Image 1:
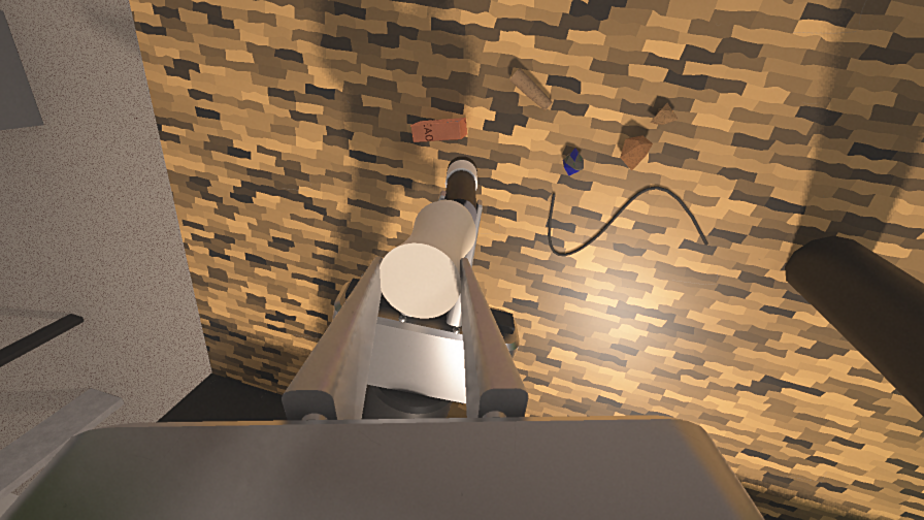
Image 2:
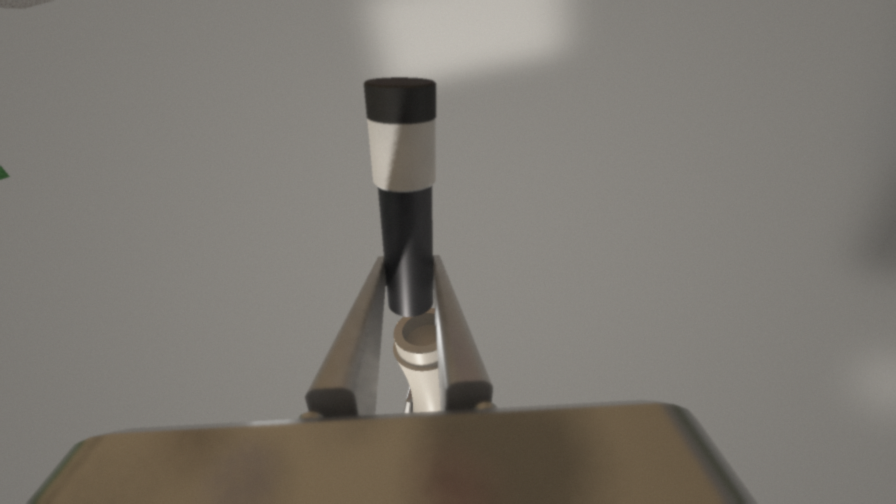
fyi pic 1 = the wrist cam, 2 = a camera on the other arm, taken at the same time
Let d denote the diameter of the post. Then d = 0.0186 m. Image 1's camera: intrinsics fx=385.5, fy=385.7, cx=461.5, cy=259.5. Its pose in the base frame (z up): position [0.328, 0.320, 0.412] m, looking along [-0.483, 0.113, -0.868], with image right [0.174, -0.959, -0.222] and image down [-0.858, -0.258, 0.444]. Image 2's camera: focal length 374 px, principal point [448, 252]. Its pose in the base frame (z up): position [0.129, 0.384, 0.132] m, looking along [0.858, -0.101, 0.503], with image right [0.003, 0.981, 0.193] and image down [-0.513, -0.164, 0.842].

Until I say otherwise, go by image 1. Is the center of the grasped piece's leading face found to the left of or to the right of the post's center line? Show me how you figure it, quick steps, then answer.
Leading end at [447, 225], post at [459, 215]
Gap along the axis ≈ 13.7 mm
Pushed straight on, it lands at [449, 215]
Its miss has a component of 10.2 px left
Scale that way ≈ 1.89 px/mm
Offset = 10.2 / 1.89 = 5.4 mm
So: Left
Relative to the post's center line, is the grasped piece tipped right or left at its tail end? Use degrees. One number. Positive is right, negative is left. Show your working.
Leading end at [447, 225]
50 mm back along its center line: [425, 269]
If it were straight, that would be at [440, 278]
The difference has a component of 16.0 px left
At about 2.6 px/mm, that's 16.0 / 2.6 = 6.2 mm
Its tail end leans asin(6.2 / 50) = 7° that way, so its leading end points right
So: -7
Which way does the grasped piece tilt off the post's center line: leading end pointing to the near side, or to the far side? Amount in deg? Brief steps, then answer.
Leading end at [447, 225]
50 mm back along its center line: [425, 269]
If it were straight, that would be at [440, 278]
The difference has a component of 7.0 px to the near side
At about 2.22 px/mm, that's 7.0 / 2.22 = 3.2 mm
Its tail end leans asin(3.2 / 50) = 4° that way, so its leading end points to the far side
So: 4 degrees to the far side
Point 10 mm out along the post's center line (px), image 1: [458, 222]
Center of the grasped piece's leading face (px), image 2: [424, 328]
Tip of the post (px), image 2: [410, 301]
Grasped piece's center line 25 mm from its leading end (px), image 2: [432, 367]
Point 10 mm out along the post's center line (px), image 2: [411, 320]
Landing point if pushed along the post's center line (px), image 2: [423, 303]
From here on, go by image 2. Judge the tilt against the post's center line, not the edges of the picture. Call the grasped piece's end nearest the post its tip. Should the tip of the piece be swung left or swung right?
It should be swung right.
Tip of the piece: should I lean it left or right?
Right.
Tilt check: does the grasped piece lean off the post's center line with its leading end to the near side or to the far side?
Near side
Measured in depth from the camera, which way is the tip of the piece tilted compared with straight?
Toward the camera
